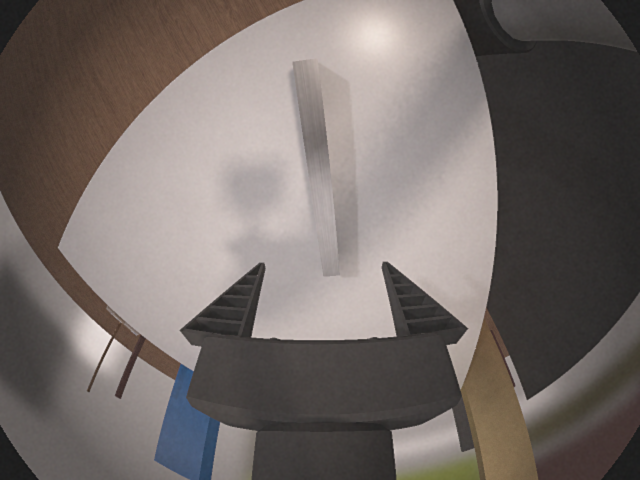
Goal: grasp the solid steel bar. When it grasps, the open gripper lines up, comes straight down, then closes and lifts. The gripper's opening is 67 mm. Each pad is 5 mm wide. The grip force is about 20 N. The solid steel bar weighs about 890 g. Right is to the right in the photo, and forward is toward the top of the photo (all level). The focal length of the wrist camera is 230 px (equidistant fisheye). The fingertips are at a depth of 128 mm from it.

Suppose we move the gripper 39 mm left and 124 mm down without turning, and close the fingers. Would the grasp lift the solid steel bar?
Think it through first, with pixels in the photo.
Open fingertips: (253, 184) and (317, 182)
Their height above the table: 8 mm
Way in: a finger hits the solid steel bar at (317, 186).
Answer: No.

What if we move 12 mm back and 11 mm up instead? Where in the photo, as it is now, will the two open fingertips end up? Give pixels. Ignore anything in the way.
(265, 293) and (381, 292)

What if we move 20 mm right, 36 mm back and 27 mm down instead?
(304, 276) and (391, 275)

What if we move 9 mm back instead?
(267, 276) and (379, 275)

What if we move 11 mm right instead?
(283, 265) and (399, 264)

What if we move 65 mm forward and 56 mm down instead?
(272, 131) and (374, 130)

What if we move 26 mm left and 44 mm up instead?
(198, 325) and (342, 333)

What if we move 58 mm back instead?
(278, 322) and (367, 322)

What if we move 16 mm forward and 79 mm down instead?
(282, 185) and (363, 184)
